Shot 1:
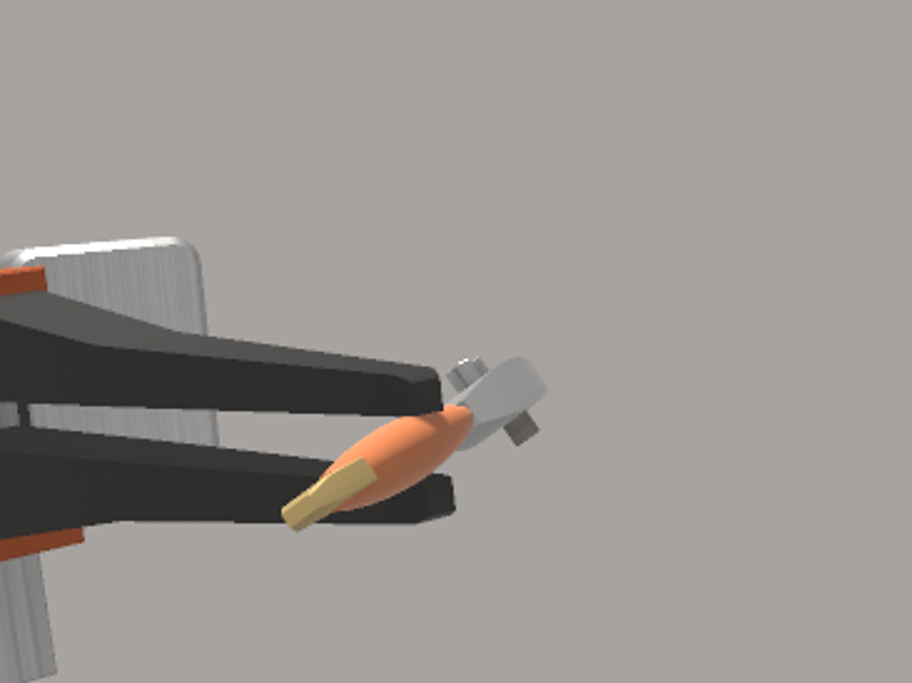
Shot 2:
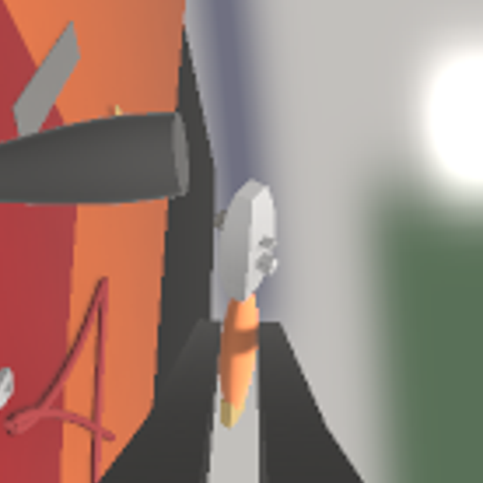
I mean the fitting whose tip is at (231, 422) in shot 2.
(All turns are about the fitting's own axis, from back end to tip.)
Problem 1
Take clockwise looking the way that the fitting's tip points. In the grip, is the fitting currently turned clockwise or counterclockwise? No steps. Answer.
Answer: Clockwise
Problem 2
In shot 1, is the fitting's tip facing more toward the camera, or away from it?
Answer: Toward
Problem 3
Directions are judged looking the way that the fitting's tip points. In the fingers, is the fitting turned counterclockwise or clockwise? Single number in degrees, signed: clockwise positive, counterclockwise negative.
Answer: +30
